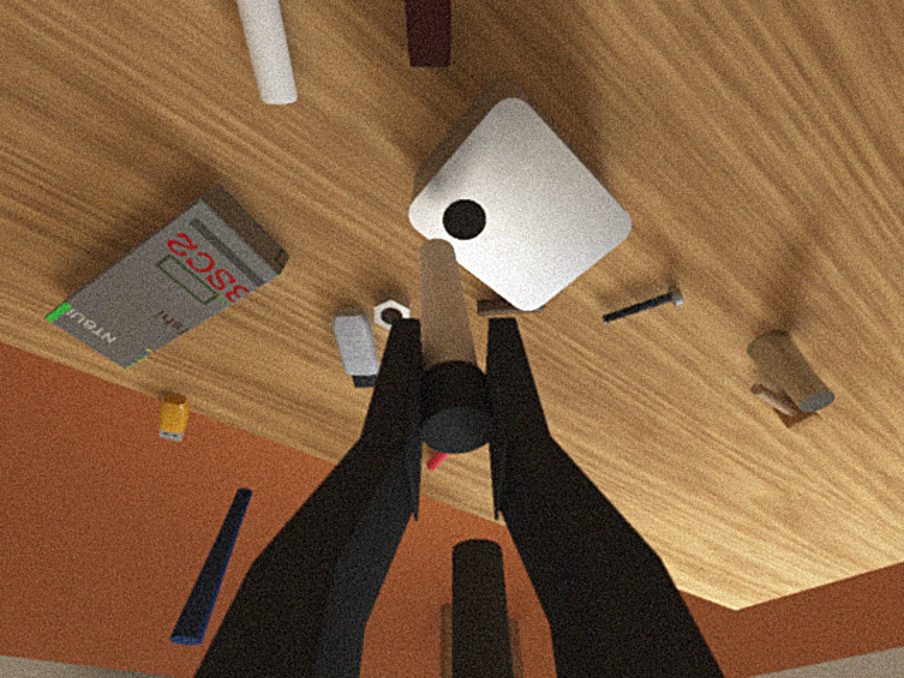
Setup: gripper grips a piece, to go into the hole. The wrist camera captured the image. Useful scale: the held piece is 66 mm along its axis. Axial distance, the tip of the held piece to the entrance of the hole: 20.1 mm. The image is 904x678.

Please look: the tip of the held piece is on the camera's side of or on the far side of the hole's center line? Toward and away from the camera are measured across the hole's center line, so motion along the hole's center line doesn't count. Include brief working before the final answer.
Tip at (436, 253), hole at (464, 220)
Gap along the axis ≈ 20.1 mm
Pushed straight in, it lands at (438, 223)
Its miss has a component of 3.1 px away from the camera
Scale that way ≈ 2.77 px/mm
Offset = 3.1 / 2.77 = 1.1 mm
So: Far side
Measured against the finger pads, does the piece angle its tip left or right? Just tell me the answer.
Left
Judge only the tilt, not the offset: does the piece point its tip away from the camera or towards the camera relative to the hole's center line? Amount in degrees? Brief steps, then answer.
If it were straight, the piece would be seen about 30° from end-on
It's seen about 29° from end-on
Its rear end leans 30 - 29 = 1° towards the camera, so its tip points away from the camera
So: Away, 1°
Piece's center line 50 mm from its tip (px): (451, 371)
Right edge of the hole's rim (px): (486, 220)
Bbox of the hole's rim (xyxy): [442, 199, 486, 240]
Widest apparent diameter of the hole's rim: 45 px
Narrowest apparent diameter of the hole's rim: 41 px
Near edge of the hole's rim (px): (464, 198)
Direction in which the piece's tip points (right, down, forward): [-0.10, -0.64, 0.76]
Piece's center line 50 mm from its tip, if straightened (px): (430, 373)
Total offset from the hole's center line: 8.9 mm
